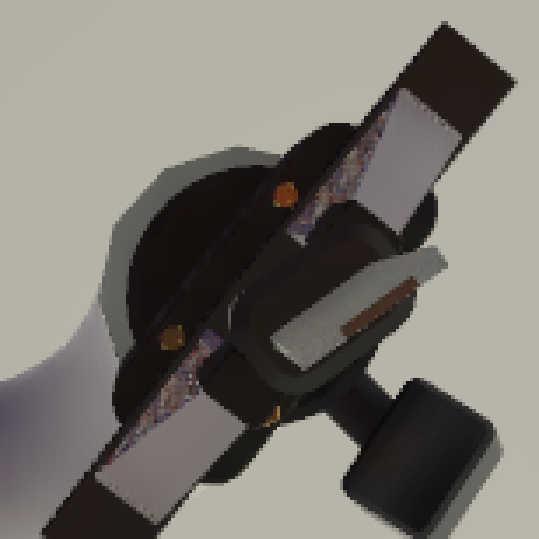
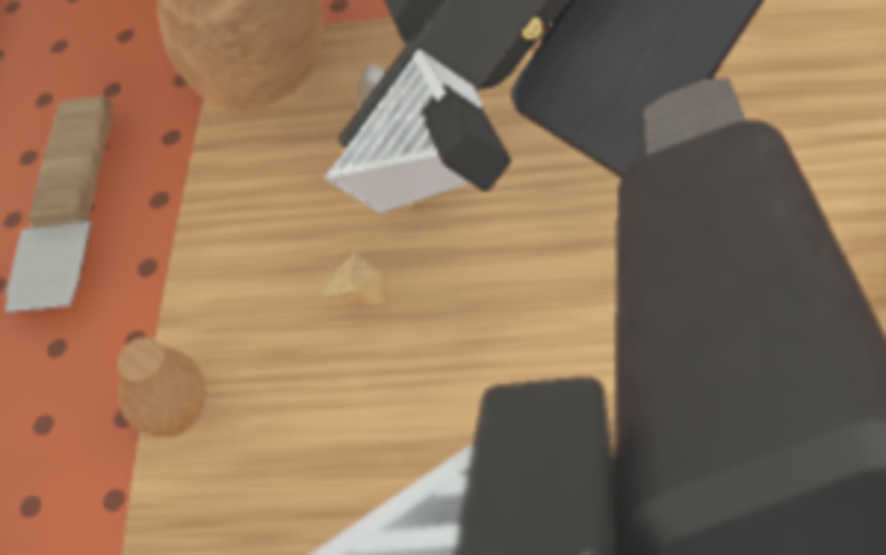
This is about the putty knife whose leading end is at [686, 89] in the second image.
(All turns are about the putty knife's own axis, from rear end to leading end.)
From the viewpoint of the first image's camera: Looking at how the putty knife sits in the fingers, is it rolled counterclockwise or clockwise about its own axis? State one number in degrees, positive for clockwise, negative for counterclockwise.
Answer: 16
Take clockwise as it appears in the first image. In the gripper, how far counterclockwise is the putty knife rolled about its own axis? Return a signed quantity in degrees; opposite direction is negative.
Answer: -16
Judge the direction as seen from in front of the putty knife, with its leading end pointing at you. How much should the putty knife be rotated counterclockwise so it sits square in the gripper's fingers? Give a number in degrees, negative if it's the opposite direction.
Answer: 16
